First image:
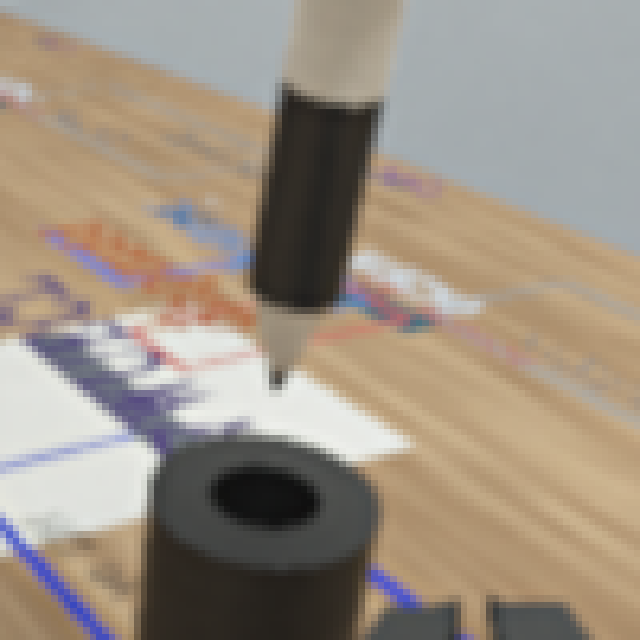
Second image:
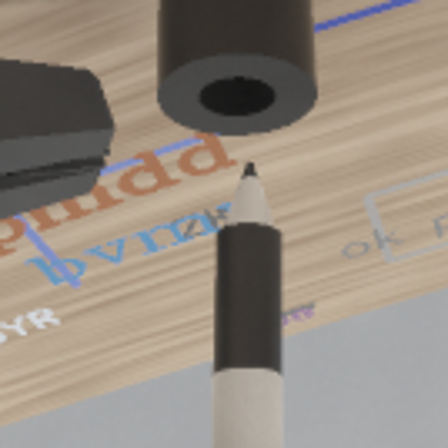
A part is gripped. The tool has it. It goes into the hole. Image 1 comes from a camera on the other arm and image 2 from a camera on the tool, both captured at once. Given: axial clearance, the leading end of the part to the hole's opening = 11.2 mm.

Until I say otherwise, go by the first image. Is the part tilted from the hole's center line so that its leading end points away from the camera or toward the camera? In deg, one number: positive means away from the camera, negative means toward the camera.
1

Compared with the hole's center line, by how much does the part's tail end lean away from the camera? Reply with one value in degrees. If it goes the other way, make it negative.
-1

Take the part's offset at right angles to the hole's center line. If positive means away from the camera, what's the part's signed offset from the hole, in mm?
+2 mm
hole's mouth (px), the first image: [265, 496]
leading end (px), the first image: [274, 391]
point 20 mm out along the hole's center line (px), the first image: [291, 318]
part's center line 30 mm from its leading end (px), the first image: [329, 104]
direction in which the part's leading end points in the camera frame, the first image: [-0.22, 0.80, 0.55]
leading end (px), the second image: [249, 163]
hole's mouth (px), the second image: [237, 97]
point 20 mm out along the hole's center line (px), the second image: [239, 218]
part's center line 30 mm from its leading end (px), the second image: [247, 362]
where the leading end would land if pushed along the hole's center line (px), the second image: [248, 96]
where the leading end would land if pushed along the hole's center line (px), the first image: [261, 487]
